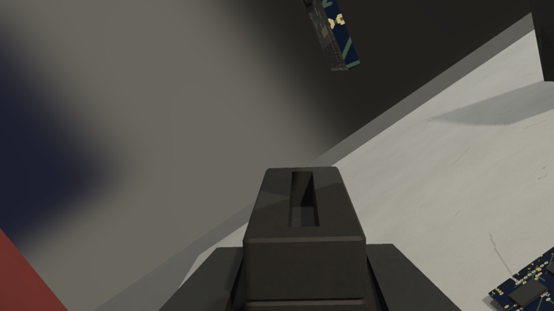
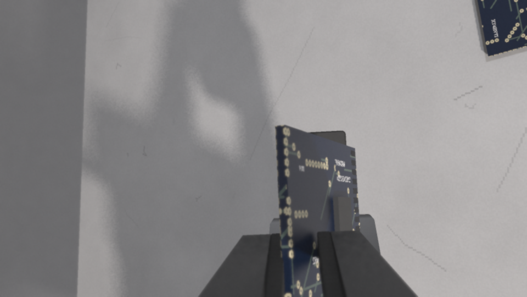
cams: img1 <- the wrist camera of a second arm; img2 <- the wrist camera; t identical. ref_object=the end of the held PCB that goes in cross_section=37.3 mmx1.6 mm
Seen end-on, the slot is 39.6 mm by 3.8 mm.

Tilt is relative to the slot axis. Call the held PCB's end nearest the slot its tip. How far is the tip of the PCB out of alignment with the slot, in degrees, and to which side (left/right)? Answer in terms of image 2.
20 degrees, right

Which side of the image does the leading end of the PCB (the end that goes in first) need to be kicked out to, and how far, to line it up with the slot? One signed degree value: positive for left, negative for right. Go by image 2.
20°

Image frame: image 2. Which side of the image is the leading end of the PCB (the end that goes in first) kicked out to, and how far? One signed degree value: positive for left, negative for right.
-20°

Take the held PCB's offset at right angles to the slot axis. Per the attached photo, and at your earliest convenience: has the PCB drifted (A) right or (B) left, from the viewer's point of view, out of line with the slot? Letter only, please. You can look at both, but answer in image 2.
A

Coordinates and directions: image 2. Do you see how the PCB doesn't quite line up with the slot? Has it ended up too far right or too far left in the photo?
It's ended up too far right.

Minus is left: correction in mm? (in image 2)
-6 mm
